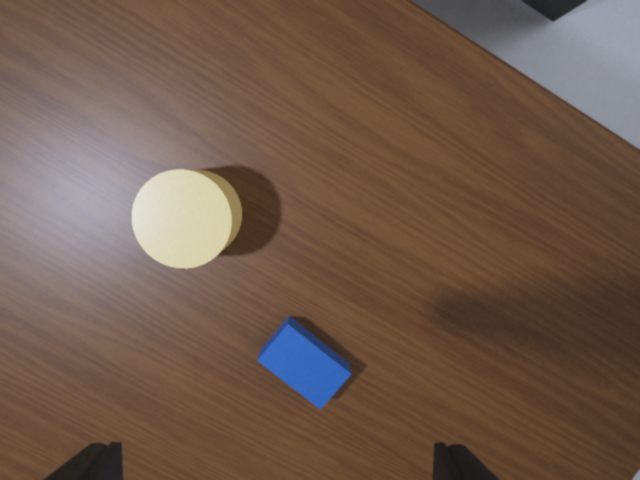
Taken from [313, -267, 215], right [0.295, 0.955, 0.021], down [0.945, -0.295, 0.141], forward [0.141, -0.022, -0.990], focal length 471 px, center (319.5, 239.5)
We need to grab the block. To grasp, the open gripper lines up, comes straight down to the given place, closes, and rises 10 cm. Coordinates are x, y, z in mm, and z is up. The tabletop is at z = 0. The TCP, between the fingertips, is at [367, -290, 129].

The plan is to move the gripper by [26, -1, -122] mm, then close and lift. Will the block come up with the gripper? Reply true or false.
true

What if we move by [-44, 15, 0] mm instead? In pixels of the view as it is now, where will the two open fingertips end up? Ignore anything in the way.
[115, 233] and [447, 237]

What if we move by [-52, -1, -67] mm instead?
[144, 197] and [334, 200]

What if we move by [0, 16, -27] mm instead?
[226, 382] and [465, 383]

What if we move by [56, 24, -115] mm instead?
[315, 404] and [449, 404]
